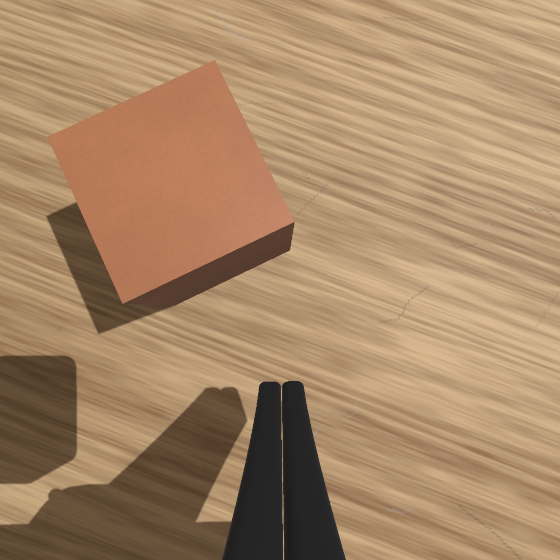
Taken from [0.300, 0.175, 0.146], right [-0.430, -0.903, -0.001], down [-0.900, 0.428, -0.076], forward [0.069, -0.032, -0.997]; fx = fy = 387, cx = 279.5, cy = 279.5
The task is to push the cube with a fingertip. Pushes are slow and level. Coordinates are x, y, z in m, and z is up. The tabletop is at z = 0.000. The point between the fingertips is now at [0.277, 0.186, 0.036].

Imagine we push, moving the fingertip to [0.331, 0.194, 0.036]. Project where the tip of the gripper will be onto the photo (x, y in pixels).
[175, 240]

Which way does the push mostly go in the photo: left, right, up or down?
up

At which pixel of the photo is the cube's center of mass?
[191, 204]

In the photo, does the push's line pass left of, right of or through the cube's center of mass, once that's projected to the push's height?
Left of it

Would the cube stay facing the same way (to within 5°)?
No
